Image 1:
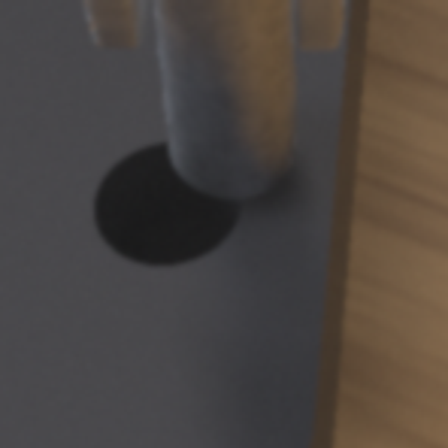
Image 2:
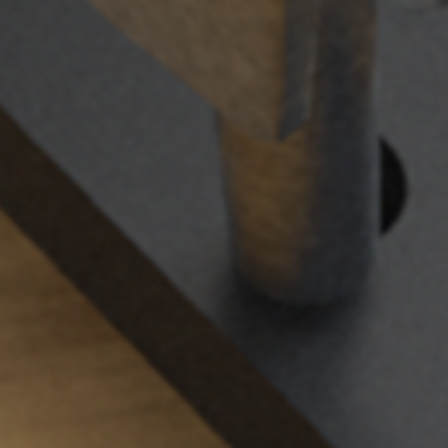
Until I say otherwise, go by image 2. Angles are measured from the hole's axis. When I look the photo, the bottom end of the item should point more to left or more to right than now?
left
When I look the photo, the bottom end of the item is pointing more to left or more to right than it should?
right
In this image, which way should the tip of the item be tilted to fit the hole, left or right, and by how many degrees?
Left, 5 degrees
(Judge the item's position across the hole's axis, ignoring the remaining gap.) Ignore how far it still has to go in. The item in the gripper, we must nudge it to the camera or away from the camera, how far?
Away from the camera, 5.4 mm.
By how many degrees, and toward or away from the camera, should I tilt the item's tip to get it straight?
3 degrees, toward the camera.
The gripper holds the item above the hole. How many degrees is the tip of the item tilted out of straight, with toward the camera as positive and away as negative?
-3°
